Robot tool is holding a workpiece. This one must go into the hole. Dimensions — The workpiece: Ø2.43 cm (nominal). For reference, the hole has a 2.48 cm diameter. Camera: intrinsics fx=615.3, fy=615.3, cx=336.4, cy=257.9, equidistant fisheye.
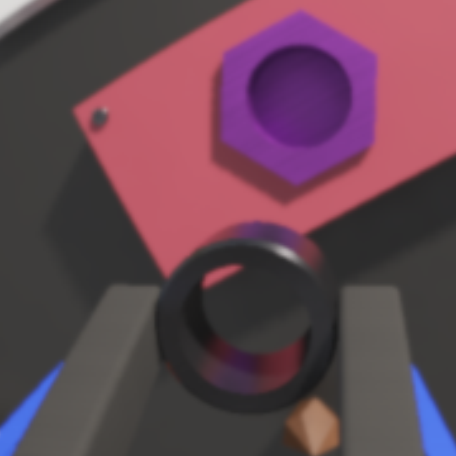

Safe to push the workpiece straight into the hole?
No. Shift the workpiece 3 mm right and 34 mm up in the image. Then guide it straight in.
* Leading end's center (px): (258, 300)
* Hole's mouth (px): (298, 96)
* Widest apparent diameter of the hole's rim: 107 px
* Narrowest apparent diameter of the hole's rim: 105 px
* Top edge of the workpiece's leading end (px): (256, 220)
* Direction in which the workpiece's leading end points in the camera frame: [0.00, -0.21, 0.98]

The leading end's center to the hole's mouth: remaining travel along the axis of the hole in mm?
Unclear when looking along the axis: probably 43 to 58 mm. A side view would help.
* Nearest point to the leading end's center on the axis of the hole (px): (275, 75)
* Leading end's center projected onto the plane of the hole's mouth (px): (286, 240)
